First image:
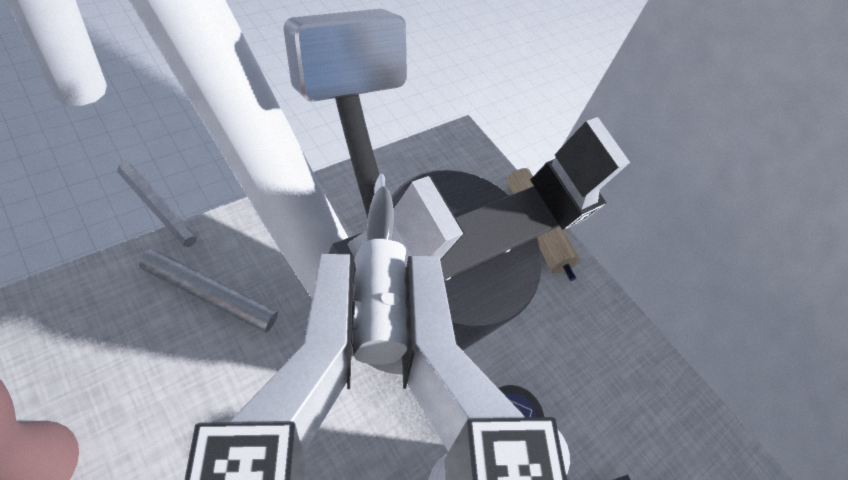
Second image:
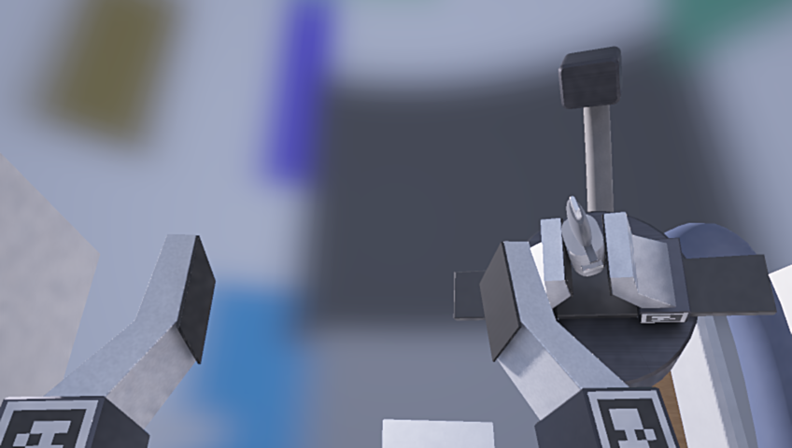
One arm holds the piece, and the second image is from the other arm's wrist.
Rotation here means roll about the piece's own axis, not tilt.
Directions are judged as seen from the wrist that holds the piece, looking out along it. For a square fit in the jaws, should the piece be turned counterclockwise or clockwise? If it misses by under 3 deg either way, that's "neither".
Counterclockwise
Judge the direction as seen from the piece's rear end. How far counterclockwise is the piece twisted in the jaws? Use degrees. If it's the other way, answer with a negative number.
-15
